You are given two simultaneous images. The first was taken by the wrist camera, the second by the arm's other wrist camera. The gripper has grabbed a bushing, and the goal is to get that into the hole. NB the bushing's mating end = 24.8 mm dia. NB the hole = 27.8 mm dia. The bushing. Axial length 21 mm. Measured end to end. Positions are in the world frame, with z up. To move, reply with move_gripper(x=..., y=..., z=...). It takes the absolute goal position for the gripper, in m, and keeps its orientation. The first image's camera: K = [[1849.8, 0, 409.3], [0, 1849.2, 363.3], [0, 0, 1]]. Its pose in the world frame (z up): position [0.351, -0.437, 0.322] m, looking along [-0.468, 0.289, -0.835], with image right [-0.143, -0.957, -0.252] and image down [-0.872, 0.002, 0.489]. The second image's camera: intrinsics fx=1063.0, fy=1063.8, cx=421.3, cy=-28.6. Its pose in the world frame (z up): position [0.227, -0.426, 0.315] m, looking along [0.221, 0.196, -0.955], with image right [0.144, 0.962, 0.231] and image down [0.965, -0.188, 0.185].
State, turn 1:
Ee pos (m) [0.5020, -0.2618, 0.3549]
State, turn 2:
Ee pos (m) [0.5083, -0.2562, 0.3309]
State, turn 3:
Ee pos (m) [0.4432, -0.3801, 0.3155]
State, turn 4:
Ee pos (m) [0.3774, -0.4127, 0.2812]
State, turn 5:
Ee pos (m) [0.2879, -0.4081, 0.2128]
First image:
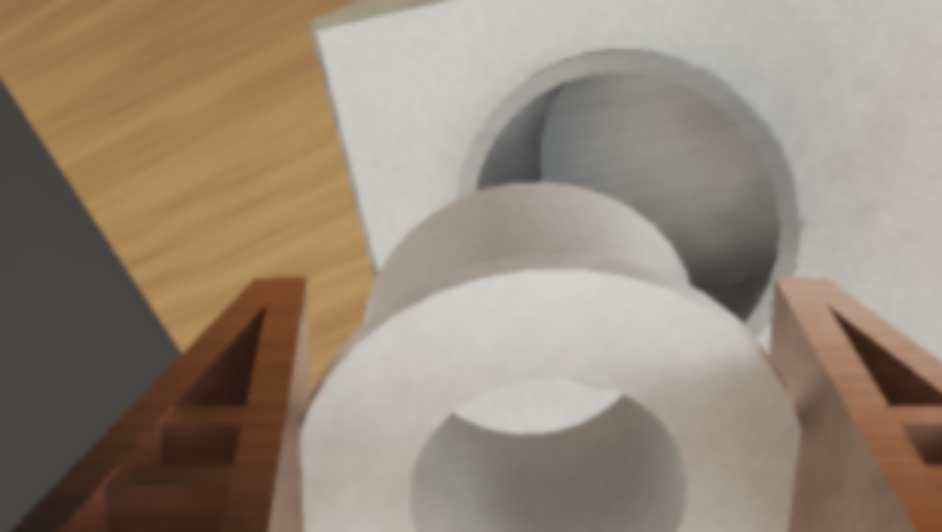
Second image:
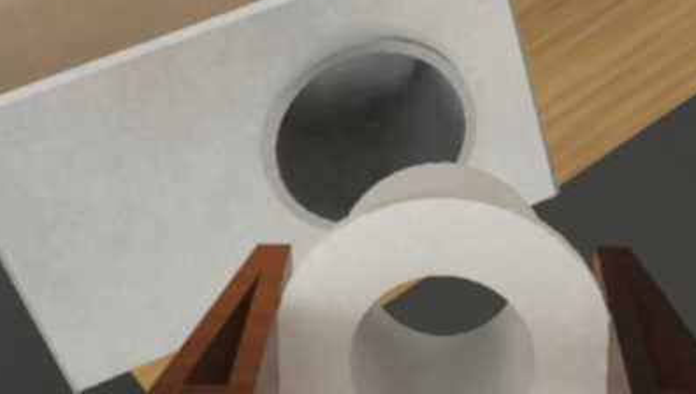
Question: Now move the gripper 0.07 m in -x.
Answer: move_gripper(x=0.2179, y=-0.4081, z=0.2128)

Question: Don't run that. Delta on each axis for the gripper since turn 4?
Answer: [-0.0895, 0.0046, -0.0684]

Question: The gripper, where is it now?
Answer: [0.2879, -0.4081, 0.2128]

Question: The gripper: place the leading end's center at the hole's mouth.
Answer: move_gripper(x=0.2827, y=-0.4100, z=0.1833)
